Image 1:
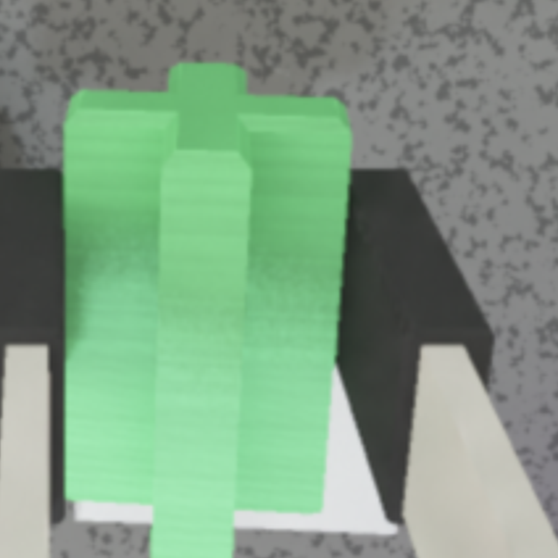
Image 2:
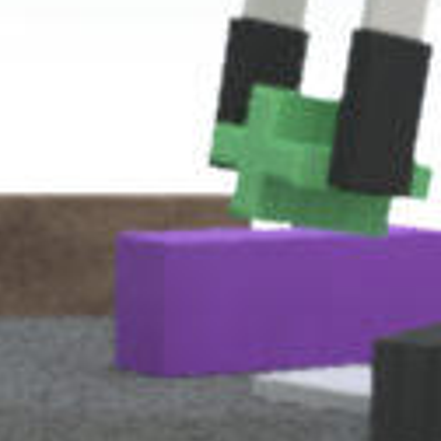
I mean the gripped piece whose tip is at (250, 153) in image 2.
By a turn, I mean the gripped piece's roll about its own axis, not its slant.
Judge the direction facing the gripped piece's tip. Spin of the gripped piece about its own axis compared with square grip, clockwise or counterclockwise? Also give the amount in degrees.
clockwise, 5.6°
